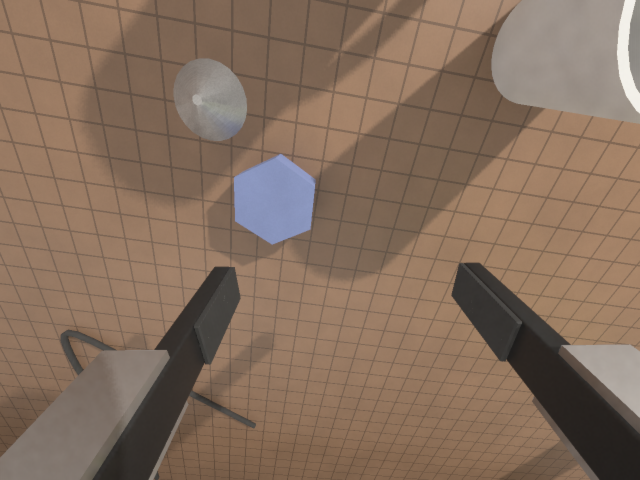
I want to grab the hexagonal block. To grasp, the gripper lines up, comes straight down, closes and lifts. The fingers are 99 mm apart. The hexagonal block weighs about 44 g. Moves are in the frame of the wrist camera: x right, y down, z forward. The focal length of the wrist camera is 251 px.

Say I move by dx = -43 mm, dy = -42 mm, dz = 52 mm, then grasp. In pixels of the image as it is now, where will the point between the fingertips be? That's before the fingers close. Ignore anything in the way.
(273, 204)

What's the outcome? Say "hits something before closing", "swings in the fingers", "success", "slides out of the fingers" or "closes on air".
success
